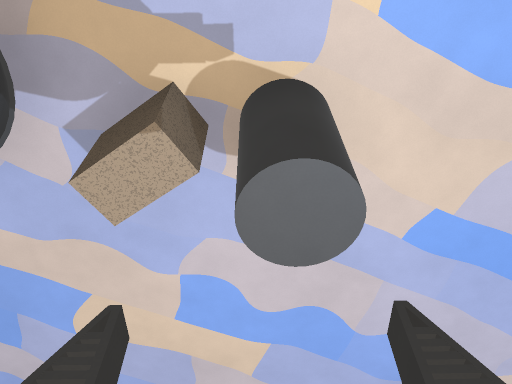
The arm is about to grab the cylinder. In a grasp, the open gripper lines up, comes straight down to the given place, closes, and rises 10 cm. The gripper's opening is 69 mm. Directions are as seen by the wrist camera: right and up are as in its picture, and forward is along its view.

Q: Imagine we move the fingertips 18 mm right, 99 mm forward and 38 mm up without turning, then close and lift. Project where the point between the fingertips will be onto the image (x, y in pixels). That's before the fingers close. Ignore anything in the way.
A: (295, 182)

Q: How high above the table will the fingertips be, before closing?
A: 84 mm

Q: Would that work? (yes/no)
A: yes
